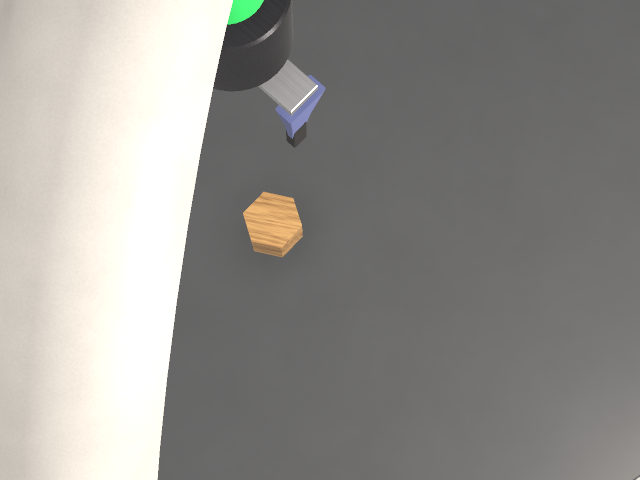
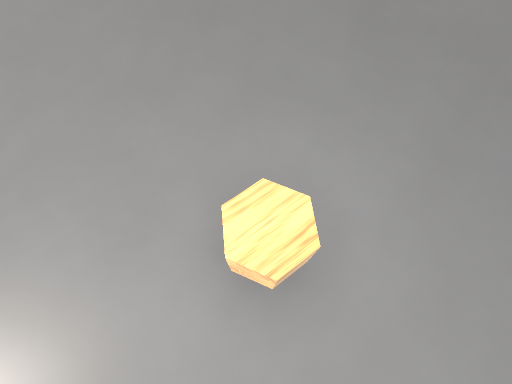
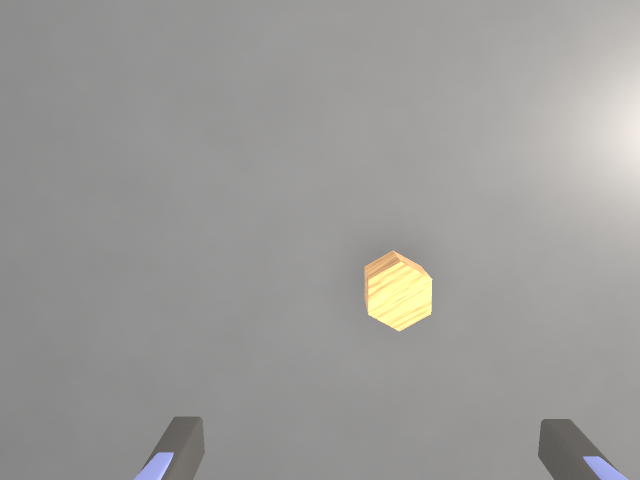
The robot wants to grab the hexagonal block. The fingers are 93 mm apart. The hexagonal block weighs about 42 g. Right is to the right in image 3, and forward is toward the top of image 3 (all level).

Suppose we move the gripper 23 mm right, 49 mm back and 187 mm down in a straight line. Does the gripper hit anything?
No
